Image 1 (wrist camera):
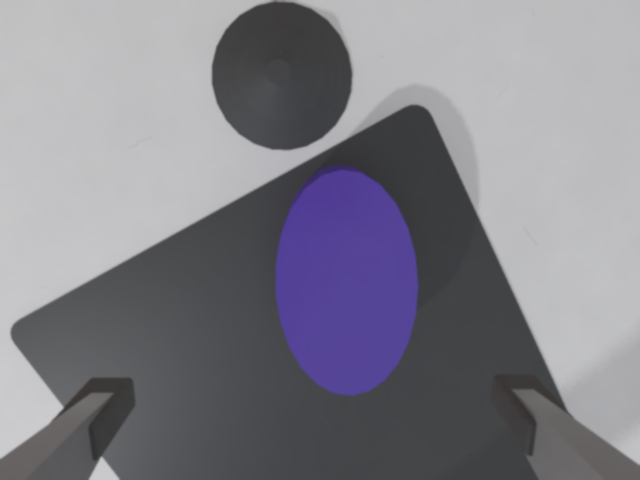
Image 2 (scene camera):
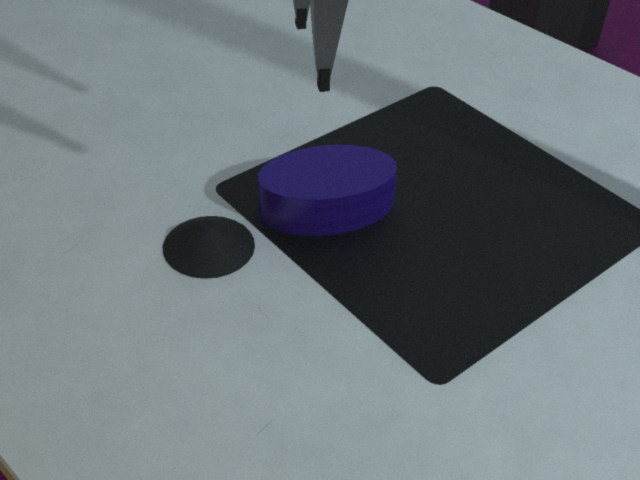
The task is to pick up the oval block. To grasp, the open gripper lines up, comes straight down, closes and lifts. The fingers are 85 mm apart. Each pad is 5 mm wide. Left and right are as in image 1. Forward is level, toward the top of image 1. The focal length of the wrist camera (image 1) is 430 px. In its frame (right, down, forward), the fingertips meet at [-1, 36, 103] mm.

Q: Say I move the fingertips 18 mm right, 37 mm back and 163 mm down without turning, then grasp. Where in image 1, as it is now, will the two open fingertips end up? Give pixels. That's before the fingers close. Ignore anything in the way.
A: [274, 294] and [409, 294]

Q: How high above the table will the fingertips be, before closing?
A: 12 mm

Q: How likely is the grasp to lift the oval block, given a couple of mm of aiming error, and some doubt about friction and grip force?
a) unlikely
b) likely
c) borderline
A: b

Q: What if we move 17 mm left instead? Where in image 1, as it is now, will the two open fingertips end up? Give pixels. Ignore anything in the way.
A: [63, 392] and [420, 389]

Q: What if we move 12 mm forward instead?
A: [130, 346] and [495, 343]
